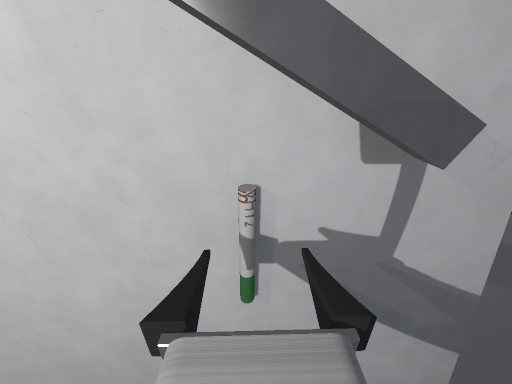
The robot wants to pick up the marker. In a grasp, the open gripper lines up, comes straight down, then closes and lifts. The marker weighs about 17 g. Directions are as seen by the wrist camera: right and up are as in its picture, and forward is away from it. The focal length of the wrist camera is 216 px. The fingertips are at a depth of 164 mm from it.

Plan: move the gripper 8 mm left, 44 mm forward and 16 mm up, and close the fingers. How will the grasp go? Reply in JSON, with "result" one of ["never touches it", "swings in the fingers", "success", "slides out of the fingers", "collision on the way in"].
{"result": "success"}

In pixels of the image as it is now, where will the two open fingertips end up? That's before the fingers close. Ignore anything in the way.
[211, 222] and [283, 221]

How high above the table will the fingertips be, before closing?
6 mm
